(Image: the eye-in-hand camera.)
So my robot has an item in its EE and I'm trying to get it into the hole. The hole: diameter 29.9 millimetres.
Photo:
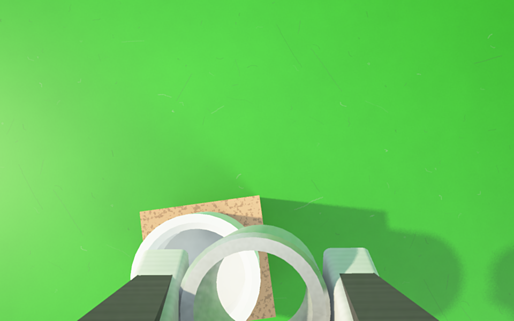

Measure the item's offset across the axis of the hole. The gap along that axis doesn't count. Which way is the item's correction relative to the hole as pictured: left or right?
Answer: Left

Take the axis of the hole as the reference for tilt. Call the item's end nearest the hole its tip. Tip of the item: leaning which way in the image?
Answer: Right

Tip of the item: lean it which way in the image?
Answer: Left

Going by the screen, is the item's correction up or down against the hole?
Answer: The correction is down on the screen.

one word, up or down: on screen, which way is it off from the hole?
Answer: up

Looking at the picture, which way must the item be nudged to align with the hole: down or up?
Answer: Down
